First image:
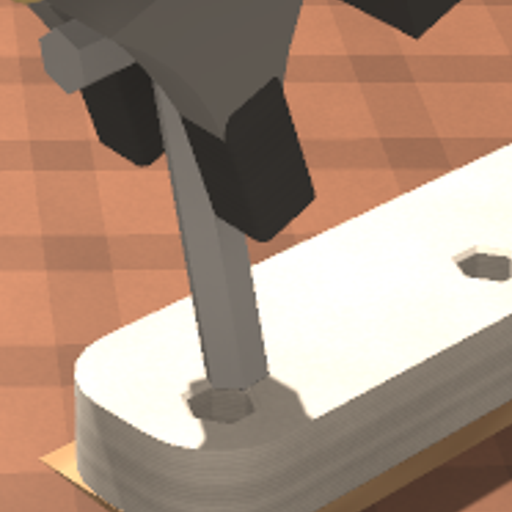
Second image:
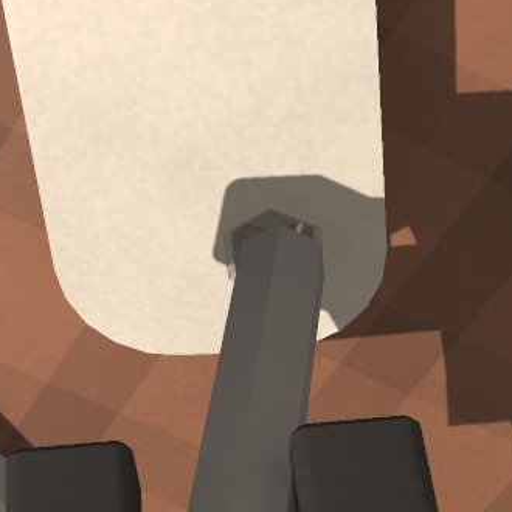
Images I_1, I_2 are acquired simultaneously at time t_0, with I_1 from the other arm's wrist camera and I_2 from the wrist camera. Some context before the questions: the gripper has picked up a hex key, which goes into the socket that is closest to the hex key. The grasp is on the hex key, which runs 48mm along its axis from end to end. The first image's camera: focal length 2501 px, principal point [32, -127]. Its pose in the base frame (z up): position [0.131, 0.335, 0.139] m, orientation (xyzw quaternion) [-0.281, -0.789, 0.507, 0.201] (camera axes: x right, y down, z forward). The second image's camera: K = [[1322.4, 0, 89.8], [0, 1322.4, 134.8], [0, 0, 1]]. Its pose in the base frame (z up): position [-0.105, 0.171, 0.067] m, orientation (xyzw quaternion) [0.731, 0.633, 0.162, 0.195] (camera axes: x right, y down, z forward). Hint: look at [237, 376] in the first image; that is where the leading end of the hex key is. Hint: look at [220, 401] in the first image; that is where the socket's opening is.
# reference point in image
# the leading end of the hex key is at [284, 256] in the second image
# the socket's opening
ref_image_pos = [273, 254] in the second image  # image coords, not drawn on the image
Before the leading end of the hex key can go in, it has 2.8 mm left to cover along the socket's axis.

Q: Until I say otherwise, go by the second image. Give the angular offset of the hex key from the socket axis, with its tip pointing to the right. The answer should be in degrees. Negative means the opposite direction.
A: 7.9
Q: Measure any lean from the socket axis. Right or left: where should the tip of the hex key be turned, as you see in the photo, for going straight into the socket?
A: left
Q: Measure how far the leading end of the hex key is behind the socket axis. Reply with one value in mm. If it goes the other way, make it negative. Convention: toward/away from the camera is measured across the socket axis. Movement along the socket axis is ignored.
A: -1.8
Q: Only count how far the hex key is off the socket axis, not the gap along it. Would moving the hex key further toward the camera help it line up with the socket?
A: No
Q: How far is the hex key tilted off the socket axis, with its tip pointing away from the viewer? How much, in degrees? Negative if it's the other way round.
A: -5.3
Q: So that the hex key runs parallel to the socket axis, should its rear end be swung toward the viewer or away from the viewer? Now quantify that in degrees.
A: 5.3 degrees toward
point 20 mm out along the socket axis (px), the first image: [221, 242]
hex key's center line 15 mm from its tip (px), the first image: [216, 256]
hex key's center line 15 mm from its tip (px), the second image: [262, 386]
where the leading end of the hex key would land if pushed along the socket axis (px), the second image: [283, 237]
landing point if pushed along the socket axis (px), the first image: [237, 398]
